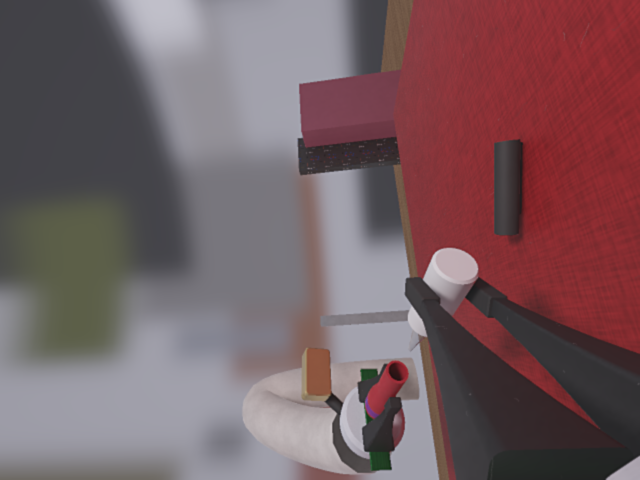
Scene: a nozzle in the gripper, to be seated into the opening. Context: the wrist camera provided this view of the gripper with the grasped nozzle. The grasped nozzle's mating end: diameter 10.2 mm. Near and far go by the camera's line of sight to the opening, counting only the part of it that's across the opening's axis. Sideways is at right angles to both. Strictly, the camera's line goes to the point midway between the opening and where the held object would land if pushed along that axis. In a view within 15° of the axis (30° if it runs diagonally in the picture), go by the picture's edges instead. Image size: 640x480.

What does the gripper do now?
It's lined up and straight, so push it straight in.

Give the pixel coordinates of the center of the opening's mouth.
(397, 371)

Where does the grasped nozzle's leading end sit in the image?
(410, 349)

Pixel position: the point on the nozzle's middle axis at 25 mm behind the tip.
(420, 330)

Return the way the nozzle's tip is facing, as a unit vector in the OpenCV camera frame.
[0.00, 0.67, 0.74]

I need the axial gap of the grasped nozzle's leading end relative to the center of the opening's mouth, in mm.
35.6 mm

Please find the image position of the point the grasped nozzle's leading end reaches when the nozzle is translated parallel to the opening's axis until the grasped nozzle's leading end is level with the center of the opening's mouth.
(397, 371)
